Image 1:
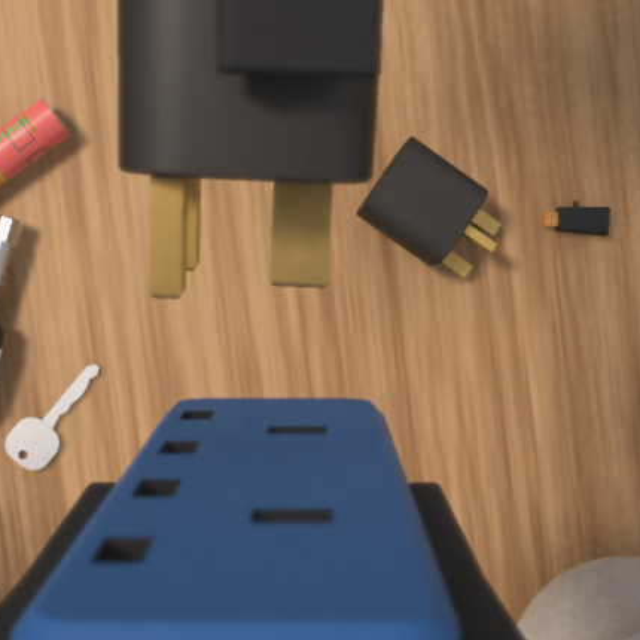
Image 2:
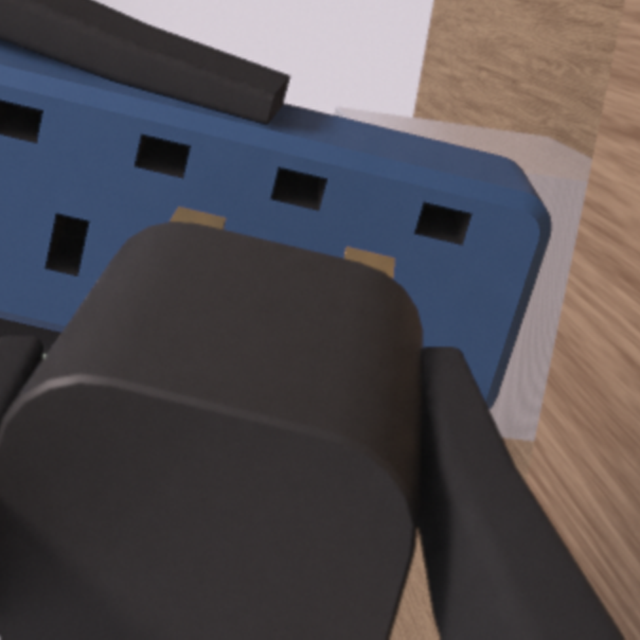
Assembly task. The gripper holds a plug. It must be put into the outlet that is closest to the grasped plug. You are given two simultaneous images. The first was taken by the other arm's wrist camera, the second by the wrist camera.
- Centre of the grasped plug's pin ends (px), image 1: (244, 282)
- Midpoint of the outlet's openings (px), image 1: (249, 430)
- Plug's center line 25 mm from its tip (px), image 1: (250, 98)
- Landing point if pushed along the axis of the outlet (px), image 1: (246, 449)
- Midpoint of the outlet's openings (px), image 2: (354, 264)

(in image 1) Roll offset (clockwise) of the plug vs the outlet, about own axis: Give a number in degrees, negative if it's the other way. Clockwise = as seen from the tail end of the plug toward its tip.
-2

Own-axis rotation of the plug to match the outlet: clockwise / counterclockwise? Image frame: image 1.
Clockwise
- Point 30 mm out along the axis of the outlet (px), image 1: (247, 237)
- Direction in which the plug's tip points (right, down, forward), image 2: [0.13, -0.31, 0.94]
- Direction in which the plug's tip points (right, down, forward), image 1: [-0.05, 0.97, 0.25]
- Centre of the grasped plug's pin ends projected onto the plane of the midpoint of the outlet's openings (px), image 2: (273, 248)
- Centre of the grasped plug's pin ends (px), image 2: (268, 310)
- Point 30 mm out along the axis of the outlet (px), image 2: (364, 348)

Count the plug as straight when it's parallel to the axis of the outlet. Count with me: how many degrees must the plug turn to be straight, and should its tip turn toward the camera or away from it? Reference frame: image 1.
6 degrees, toward the camera.

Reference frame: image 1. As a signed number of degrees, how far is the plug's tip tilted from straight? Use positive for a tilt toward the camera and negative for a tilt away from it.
-6°
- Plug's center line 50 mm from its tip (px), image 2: (198, 532)

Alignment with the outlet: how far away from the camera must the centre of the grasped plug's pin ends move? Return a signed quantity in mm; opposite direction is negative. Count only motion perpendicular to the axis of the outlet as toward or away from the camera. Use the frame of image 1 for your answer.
12.5

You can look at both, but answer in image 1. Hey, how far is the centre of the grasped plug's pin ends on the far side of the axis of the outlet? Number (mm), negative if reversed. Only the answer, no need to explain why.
-12.5

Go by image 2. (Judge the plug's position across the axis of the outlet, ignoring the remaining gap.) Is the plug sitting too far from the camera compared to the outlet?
No
